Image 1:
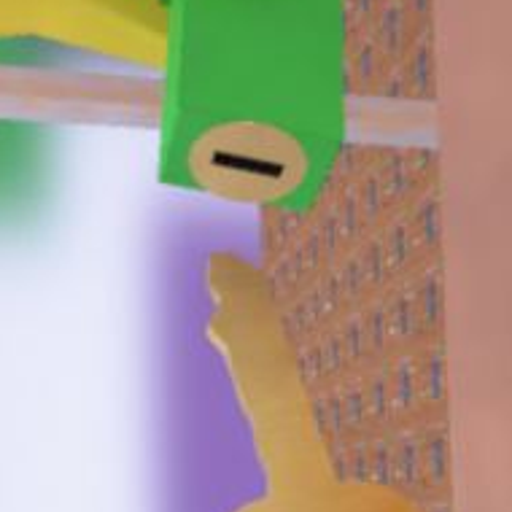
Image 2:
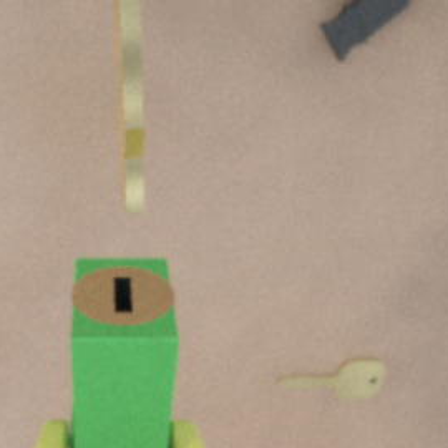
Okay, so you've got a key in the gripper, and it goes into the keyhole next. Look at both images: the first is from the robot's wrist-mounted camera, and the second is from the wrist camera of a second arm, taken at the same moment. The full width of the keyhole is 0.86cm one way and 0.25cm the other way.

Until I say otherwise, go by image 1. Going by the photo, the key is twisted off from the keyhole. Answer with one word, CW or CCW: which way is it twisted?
CCW
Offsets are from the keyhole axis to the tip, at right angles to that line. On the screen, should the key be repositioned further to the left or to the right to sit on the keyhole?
It should be repositioned further to the right.
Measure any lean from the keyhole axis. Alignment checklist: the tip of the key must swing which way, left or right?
right
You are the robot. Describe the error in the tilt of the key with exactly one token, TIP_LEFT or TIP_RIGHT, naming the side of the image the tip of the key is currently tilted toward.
TIP_LEFT
